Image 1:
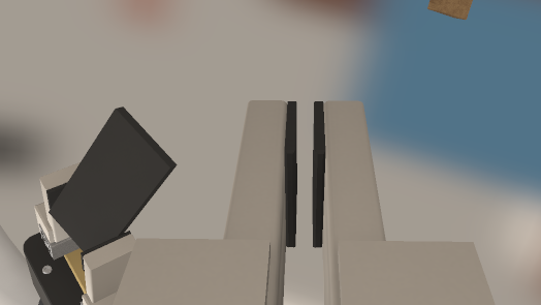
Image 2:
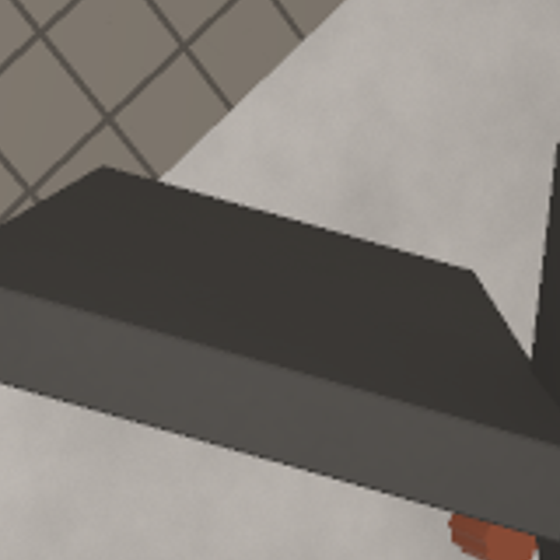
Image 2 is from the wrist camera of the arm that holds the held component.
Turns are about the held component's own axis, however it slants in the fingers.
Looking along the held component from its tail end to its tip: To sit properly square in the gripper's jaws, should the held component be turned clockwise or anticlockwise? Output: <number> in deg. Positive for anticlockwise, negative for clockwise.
15

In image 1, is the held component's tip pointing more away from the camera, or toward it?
Toward

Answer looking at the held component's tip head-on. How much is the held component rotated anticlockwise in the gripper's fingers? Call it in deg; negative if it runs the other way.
15
